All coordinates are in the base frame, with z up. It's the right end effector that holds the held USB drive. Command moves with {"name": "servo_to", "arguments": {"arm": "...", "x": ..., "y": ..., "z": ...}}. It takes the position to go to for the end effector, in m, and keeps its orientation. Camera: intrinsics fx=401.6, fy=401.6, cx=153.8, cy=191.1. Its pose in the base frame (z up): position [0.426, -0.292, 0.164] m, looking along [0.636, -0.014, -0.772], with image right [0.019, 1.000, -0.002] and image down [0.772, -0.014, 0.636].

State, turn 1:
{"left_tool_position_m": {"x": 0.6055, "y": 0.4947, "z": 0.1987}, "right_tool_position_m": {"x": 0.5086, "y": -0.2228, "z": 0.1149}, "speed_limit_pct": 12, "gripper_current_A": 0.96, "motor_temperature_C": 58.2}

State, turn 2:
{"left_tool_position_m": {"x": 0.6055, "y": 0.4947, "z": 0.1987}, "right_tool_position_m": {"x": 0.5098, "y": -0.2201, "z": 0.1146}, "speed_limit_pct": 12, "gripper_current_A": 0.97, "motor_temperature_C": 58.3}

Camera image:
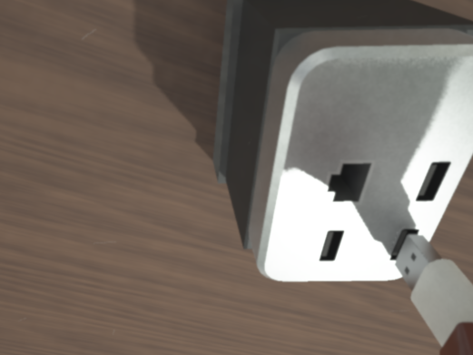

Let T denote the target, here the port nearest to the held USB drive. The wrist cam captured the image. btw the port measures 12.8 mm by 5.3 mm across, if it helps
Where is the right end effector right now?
{"x": 0.5098, "y": -0.2201, "z": 0.1146}

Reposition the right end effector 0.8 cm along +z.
{"name": "servo_to", "arguments": {"arm": "right", "x": 0.5098, "y": -0.2201, "z": 0.1226}}
